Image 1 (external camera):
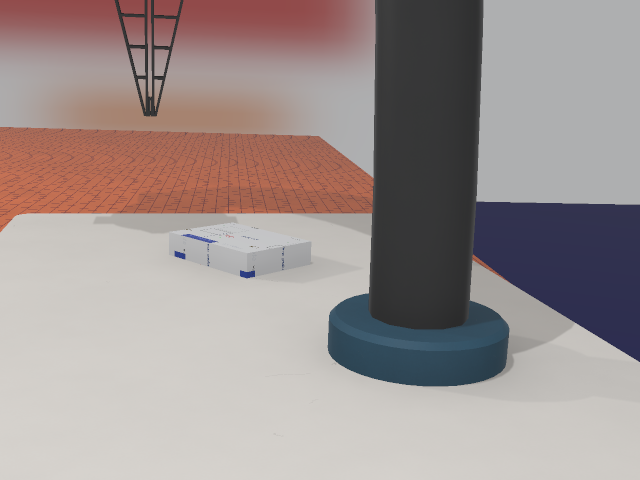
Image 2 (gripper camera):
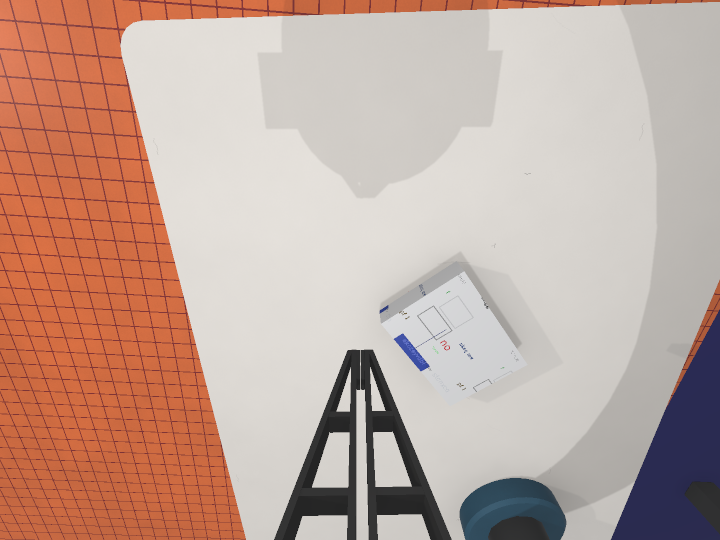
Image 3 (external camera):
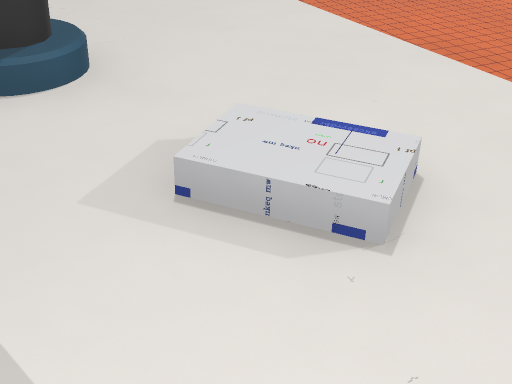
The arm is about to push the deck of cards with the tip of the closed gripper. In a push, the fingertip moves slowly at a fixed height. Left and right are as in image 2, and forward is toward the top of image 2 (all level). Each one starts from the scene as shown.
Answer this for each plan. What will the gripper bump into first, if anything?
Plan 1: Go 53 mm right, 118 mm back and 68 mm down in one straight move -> Nothing
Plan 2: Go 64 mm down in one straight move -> Nothing
